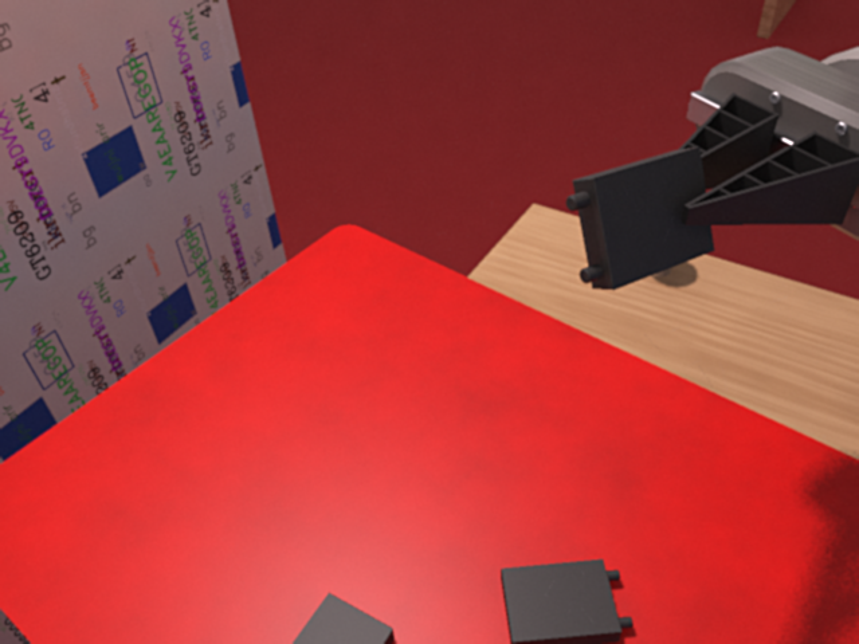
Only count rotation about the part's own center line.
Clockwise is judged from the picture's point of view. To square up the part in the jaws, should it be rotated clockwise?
Yes
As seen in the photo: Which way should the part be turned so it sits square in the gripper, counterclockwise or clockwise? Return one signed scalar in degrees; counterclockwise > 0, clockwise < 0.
-30
